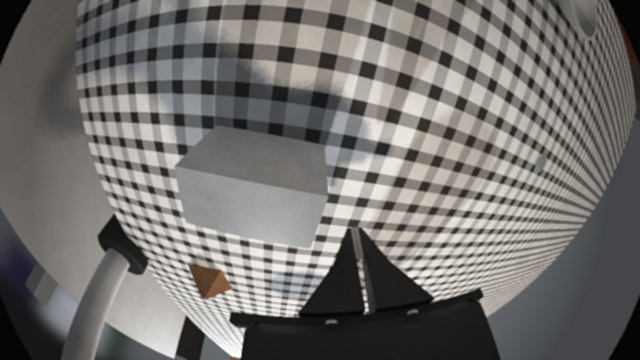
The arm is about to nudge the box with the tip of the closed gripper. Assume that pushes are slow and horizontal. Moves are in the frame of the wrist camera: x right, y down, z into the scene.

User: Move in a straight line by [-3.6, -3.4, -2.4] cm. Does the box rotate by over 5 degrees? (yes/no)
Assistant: yes

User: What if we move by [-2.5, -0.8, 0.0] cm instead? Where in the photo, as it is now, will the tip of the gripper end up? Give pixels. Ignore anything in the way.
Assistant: [313, 216]

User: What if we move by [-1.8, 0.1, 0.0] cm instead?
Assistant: [324, 231]
